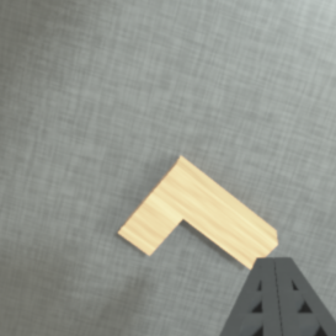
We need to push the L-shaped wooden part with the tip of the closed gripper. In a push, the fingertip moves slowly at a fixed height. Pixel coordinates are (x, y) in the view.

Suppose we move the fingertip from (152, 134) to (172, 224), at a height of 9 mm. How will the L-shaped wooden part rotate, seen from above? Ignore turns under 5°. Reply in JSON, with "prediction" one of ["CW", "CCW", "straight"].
{"prediction": "CCW"}

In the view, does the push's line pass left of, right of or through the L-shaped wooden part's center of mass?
Left of it
